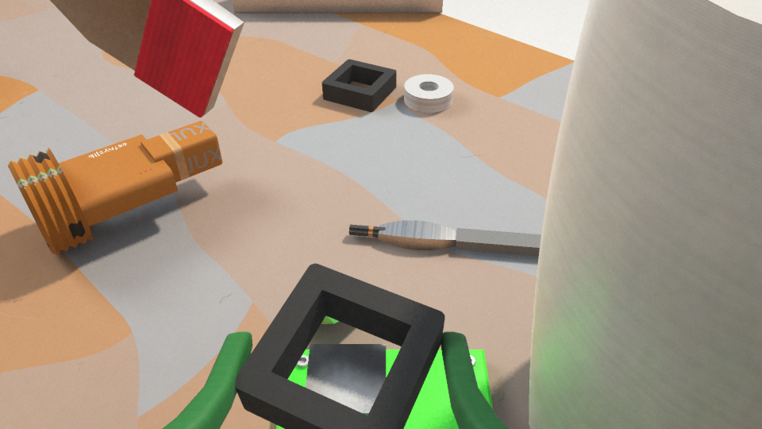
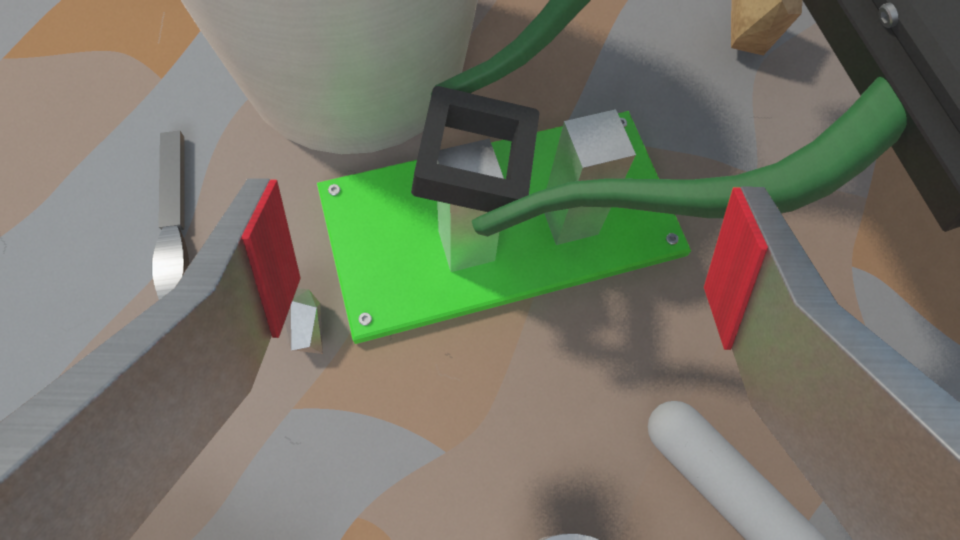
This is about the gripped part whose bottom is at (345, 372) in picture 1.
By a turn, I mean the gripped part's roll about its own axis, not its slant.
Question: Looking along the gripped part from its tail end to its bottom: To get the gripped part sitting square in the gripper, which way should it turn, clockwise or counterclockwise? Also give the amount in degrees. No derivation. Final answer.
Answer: 25° counterclockwise
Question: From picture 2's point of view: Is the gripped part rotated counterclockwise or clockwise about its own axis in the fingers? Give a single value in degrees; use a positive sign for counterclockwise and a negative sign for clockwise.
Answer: -25
